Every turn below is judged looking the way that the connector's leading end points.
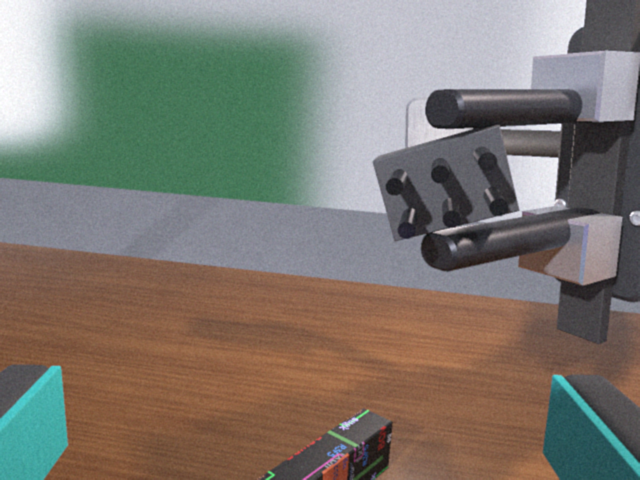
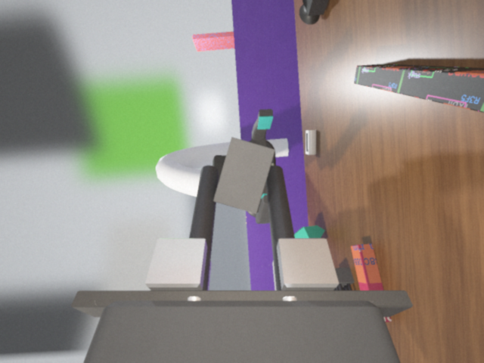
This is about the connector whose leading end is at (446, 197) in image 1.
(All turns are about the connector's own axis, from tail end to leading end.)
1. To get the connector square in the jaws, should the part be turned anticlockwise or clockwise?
anticlockwise

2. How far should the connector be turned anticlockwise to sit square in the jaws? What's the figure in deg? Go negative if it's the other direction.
16.2
